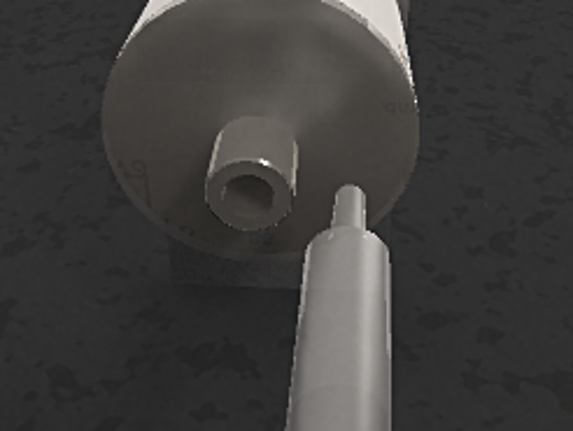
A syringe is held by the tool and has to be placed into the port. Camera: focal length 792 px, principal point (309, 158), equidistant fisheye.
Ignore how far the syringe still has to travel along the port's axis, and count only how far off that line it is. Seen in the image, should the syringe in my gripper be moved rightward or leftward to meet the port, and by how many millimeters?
Leftward, 15.2 mm
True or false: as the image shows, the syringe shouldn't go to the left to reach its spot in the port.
False
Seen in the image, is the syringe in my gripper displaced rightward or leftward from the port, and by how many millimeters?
Rightward, 15.2 mm
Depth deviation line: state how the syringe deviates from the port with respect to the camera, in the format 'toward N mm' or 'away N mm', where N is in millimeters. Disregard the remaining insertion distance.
toward 1.4 mm
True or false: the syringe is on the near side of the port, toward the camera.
True
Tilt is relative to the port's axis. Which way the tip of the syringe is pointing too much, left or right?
It points too much to the right.
